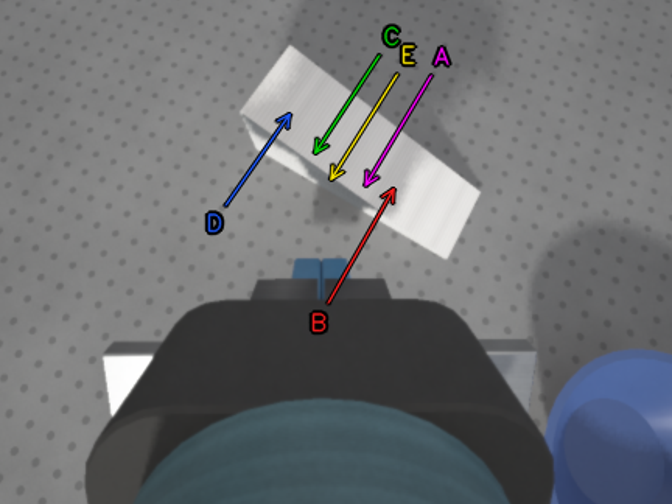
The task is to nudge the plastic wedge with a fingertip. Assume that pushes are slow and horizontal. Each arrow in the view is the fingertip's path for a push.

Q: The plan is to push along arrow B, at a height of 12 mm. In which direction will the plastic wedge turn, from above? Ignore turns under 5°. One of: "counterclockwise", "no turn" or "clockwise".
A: counterclockwise
